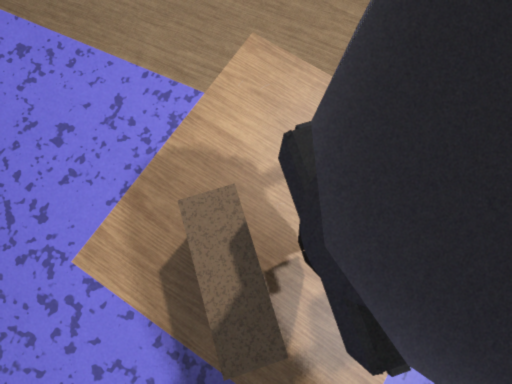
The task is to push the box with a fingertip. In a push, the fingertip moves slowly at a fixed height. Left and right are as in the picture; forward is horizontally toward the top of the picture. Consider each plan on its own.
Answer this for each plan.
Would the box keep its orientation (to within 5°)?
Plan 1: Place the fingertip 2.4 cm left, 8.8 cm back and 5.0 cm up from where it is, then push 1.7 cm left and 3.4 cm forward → Yes.
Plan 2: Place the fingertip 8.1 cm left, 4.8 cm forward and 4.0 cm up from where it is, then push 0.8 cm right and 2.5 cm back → Yes.
